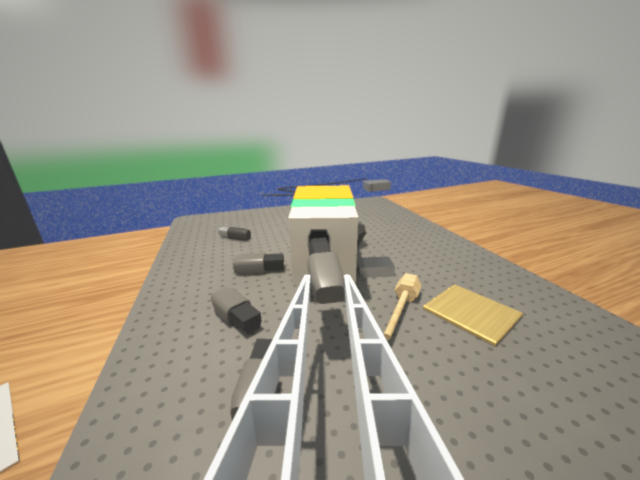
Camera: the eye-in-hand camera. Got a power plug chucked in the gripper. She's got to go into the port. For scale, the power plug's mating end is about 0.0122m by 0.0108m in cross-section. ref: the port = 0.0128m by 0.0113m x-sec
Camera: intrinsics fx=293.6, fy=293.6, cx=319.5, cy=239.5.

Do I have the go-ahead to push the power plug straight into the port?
No. Tilt the power plug's tail end 9° left and 13° towards the camera, pivoting on its tip. Then slide it straight in.
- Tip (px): (318, 245)
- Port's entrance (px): (318, 238)
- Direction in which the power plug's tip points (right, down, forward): [-0.15, -0.59, 0.79]
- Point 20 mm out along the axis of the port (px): (318, 252)
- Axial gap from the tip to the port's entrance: 10 mm
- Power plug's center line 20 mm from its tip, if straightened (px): (318, 260)
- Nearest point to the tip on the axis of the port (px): (318, 245)
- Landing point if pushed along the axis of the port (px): (318, 238)
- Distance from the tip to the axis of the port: 0 mm
